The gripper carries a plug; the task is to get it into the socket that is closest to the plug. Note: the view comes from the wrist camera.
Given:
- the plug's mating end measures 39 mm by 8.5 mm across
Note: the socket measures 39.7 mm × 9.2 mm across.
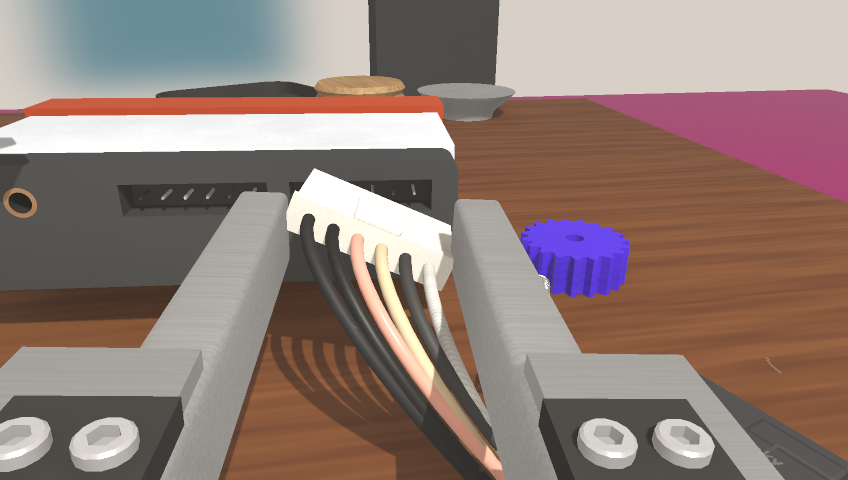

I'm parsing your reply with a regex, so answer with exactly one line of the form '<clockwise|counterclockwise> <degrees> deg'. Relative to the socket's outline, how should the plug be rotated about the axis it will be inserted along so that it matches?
counterclockwise 23 deg

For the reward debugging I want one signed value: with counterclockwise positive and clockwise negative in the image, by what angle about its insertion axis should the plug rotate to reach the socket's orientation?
23°

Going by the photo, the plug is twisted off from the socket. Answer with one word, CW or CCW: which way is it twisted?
CW

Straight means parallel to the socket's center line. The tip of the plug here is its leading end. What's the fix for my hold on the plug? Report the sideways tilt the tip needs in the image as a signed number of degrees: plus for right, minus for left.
-5°

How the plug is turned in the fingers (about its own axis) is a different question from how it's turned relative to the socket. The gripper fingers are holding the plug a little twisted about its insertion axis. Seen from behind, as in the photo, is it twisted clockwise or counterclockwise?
Clockwise

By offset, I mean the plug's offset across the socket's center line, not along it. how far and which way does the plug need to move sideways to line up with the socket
4.4 mm left
